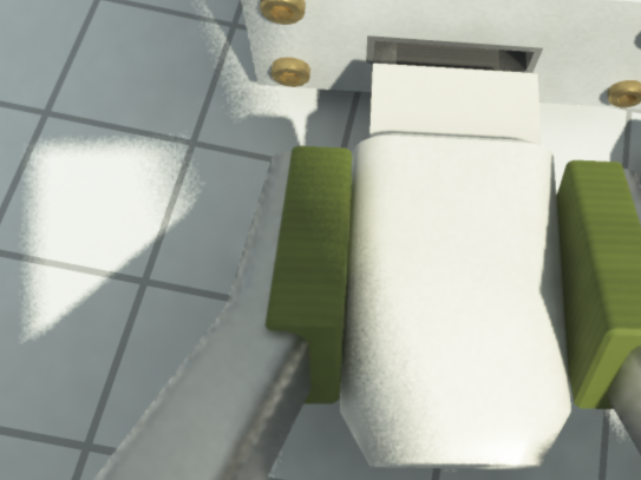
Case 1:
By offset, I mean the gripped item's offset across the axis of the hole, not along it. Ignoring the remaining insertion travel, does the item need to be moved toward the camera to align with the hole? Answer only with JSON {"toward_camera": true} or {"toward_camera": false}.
{"toward_camera": false}
